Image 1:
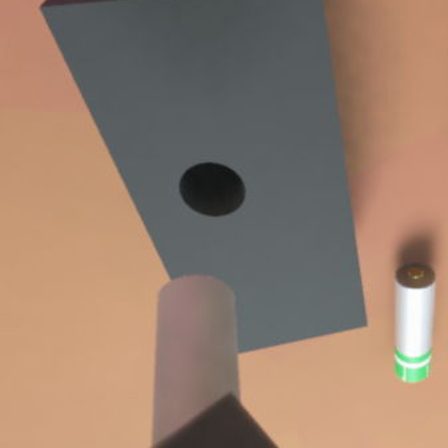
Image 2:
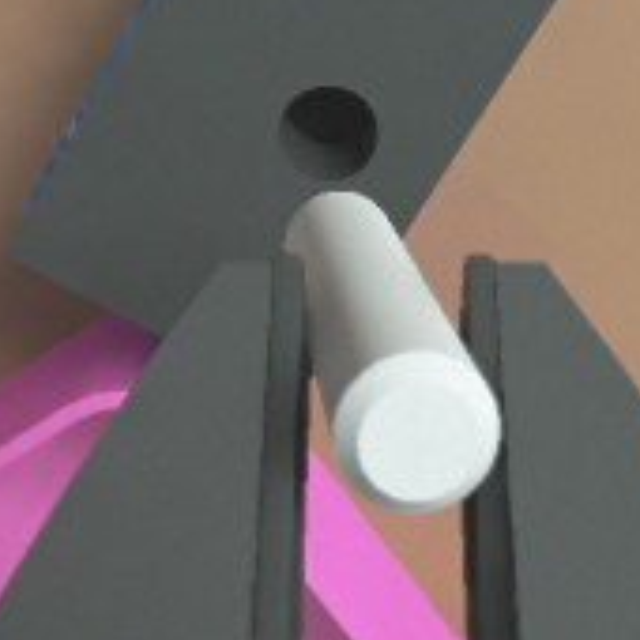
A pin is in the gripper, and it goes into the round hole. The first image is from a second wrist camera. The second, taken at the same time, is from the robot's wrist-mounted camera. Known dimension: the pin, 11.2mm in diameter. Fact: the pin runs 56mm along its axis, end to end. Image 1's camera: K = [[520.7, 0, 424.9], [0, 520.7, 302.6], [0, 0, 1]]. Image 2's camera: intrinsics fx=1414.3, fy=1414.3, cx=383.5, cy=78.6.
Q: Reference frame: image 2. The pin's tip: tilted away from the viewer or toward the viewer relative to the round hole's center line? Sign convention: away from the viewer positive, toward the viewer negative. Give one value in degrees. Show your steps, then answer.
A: Tip at [337, 240]
50 mm back along its center line: [407, 411]
If it were straight, that would be at [330, 511]
The difference has a component of 96.2 px toward the viewer
At about 12.77 px/mm, that's 96.2 / 12.77 = 7.5 mm
Its rear end leans asin(7.5 / 50) = 9° that way, so its tip points away from the viewer
So: 9
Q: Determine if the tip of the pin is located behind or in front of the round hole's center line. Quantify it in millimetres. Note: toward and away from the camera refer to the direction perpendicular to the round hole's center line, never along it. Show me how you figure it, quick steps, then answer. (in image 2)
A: Image 2: tip at [337, 240], round hole at [328, 134]
Image 1: tip at [196, 290], round hole at [213, 190]
Let g be the gap along the axis, d the offset away from image 2's camera, and s the offset to the right in image 2
s ≈ 1.5 mm
In image 2 it looks 11.1 mm out along the axis: 0.31 g + 0.95 d - 0.01 s = 11.1
In image 1 it looks 16.0 mm out along the axis: 0.51 g - 0.6 d + 0.61 s = 16.0
Solving: g = 31.3 mm, d = 1.5 mm
So: 1.5 mm behind
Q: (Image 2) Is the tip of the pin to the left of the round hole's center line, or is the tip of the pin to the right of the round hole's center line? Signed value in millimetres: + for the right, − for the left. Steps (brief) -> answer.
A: Tip at [337, 240], round hole at [328, 134]
Gap along the axis ≈ 31.4 mm
Pushed straight in, it lands at [340, 146]
Its miss has a component of 11.8 px to the right
Scale that way ≈ 7.98 px/mm
Offset = 11.8 / 7.98 = 1.5 mm
So: 1.5
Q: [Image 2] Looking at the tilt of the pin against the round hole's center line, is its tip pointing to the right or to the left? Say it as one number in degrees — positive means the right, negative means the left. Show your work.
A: Tip at [337, 240]
50 mm back along its center line: [407, 411]
If it were straight, that would be at [330, 511]
The difference has a component of 71.9 px to the right
At about 14.33 px/mm, that's 71.9 / 14.33 = 5.0 mm
Its rear end leans asin(5.0 / 50) = 6° that way, so its tip points to the left
So: -6
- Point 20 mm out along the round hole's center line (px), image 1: [211, 249]
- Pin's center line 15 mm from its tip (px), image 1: [197, 371]
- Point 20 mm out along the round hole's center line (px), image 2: [325, 189]
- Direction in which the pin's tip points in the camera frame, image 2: [-0.13, -0.12, 0.98]
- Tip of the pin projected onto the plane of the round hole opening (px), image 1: [201, 189]
